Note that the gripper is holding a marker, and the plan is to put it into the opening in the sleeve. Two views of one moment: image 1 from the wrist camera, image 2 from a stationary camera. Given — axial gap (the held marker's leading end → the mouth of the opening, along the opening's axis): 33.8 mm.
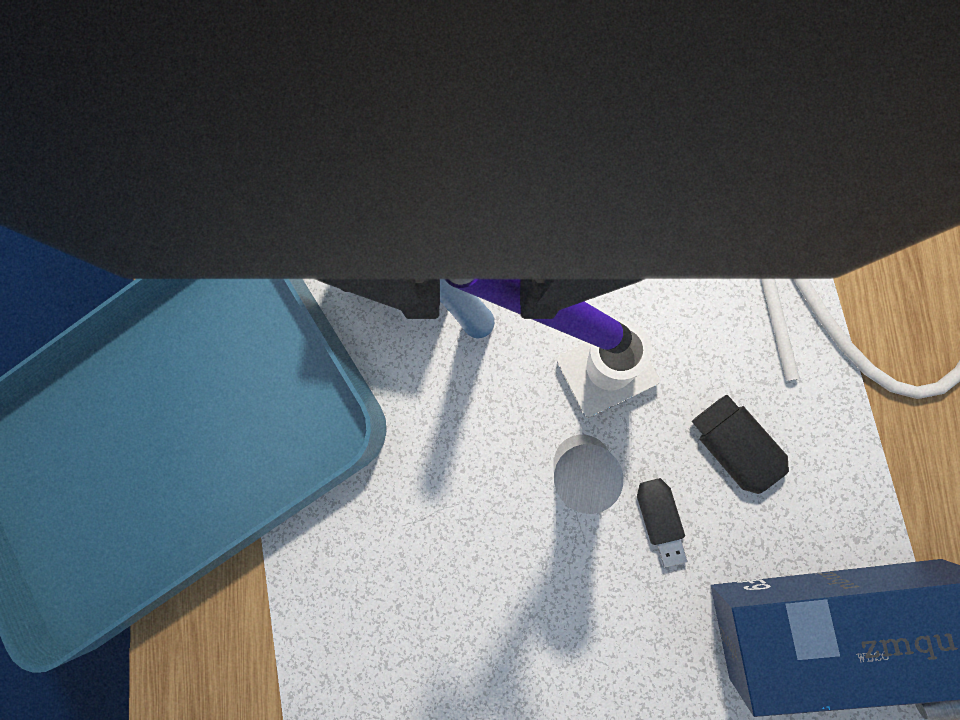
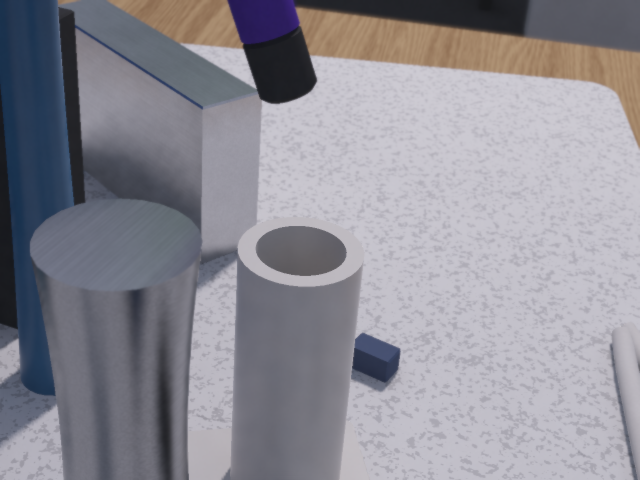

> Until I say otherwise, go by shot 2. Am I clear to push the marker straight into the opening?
No. Tilt the marker's tail end 20.4 degrees right and 5.8 degrees to the near side, pivoting on its leading end. Shift the marker 4.1 mm right. Then push it straight in.
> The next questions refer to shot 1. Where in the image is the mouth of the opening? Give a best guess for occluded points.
(620, 349)
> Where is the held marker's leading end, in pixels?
(617, 338)
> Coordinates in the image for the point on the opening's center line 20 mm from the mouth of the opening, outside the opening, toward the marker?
(625, 342)
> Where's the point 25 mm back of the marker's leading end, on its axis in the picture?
(595, 327)
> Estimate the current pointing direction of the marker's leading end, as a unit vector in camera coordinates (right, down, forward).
[0.50, 0.12, 0.86]
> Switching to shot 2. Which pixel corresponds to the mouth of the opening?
(301, 249)
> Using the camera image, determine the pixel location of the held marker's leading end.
(290, 93)
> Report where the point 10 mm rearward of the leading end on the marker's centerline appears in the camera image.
(273, 42)
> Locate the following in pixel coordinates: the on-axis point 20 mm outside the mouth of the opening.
(307, 161)
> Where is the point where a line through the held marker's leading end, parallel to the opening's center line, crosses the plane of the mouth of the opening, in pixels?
(280, 248)
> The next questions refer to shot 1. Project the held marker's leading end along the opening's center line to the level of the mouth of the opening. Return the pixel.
(611, 351)
